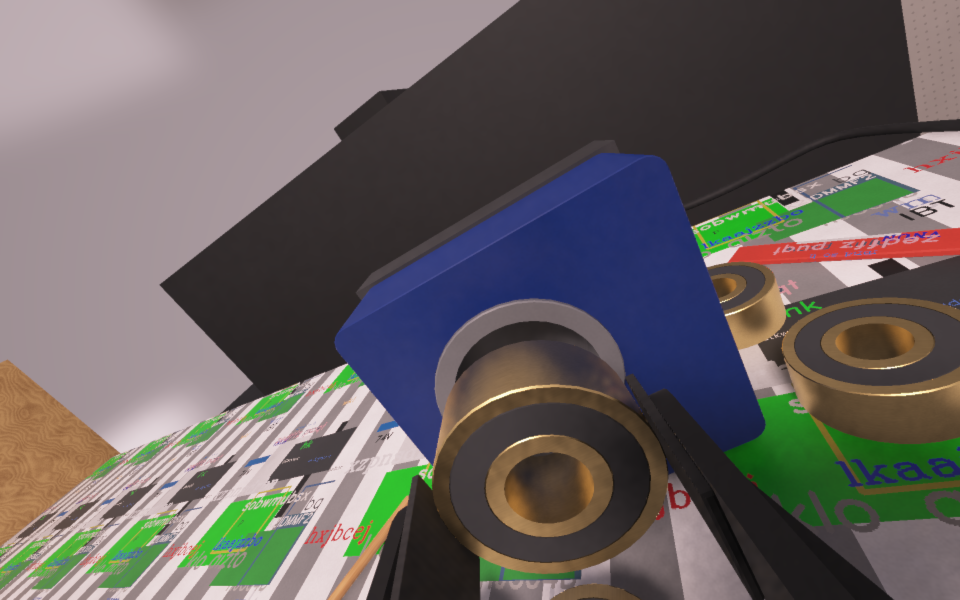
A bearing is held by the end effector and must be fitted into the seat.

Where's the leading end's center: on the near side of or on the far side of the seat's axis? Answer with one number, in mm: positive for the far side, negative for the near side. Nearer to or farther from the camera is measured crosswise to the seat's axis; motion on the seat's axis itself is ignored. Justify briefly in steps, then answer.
Leading end at (537, 426), seat at (530, 389)
Gap along the axis ≈ 23.3 mm
Pushed straight in, it lands at (525, 371)
Its miss has a component of 18.3 px to the near side
Scale that way ≈ 2.94 px/mm
Offset = 18.3 / 2.94 = 6.2 mm
=> -6.2

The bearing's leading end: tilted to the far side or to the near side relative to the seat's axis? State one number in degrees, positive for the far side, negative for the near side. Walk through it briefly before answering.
If it were straight, the bearing would be seen about 41° from end-on
It's seen about 37° from end-on
Its back end leans 41 - 37 = 4° to the near side, so its leading end points to the far side
=> +4

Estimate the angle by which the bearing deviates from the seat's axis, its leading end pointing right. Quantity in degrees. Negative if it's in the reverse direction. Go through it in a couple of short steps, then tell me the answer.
Leading end at (537, 426)
10 mm back along its center line: (542, 457)
If it were straight, that would be at (544, 459)
The difference has a component of 1.0 px left
At about 4.89 px/mm, that's 1.0 / 4.89 = 0.2 mm
Its back end leans asin(0.2 / 10) = 1° that way, so its leading end points right
=> +1
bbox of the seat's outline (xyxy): [455, 321, 605, 448]
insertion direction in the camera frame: [-0.01, -0.37, 0.93]
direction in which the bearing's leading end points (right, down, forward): [0.02, -0.31, 0.95]
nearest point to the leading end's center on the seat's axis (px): (542, 447)
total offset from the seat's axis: 6.2 mm
